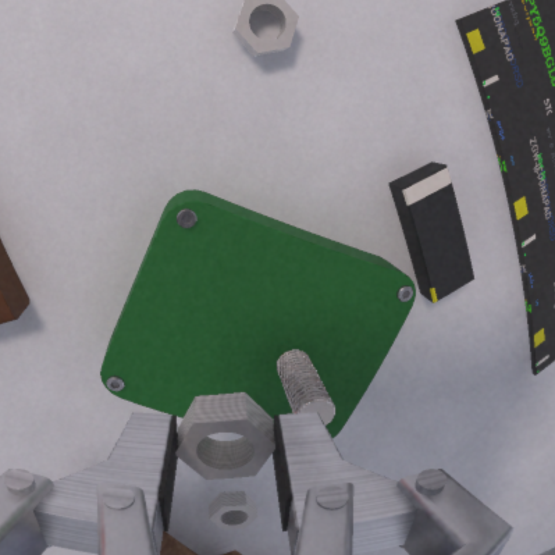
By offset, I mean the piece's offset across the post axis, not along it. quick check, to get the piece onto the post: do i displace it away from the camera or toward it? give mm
away from the camera, 17.2 mm
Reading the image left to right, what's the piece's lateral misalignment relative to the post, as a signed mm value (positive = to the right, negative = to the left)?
-19.0 mm
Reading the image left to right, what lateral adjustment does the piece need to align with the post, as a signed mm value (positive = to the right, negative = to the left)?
+19.0 mm
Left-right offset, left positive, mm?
19.0 mm
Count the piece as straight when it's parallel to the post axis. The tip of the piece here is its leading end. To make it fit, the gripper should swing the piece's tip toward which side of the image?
Left
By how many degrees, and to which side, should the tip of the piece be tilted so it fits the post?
5° to the left
